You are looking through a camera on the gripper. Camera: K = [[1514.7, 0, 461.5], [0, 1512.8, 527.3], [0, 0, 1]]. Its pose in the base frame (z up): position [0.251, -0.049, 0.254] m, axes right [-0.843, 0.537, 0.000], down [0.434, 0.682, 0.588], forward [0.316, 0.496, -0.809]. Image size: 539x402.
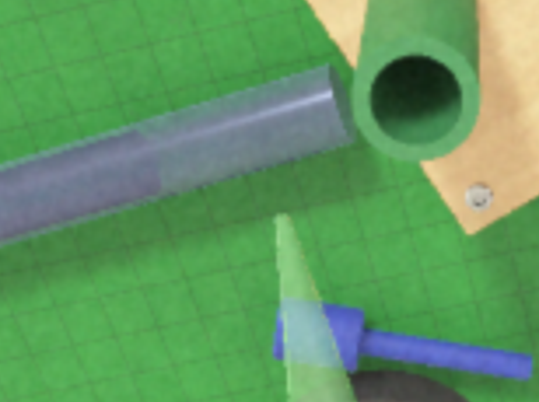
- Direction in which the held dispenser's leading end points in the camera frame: [-0.20, -0.73, 0.65]
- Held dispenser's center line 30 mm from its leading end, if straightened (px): [255, 341]
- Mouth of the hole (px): [416, 100]
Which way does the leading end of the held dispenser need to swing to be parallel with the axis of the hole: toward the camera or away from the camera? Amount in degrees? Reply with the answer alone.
Away, 10°
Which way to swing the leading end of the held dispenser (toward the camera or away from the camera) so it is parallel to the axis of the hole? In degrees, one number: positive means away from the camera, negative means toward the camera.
10
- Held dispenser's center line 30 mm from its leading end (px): [318, 387]
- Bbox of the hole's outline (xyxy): [369, 54, 462, 145]
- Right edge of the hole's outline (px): [462, 108]
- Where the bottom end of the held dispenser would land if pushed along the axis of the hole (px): [304, 123]
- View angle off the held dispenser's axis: 37°
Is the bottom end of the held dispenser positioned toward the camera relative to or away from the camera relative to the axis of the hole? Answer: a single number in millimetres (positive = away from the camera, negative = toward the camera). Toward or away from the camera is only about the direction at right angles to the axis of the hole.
6
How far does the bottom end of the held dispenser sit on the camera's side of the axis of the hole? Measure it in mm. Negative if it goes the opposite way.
-6
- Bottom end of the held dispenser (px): [282, 219]
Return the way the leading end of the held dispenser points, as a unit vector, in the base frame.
[0.06, -0.29, -0.96]
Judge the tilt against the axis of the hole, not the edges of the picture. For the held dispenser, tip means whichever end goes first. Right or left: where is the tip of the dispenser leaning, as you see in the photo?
left
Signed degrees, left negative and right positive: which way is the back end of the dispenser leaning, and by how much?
+14°
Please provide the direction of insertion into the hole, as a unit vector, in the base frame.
[0.00, 0.00, -1.00]
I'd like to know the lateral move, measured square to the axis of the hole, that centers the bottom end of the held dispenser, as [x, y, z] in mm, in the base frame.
[-14.7, 5.5, 0.0]
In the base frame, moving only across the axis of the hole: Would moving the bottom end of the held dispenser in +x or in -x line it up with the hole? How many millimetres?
-x, 15 mm
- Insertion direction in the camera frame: [0.00, -0.59, 0.81]
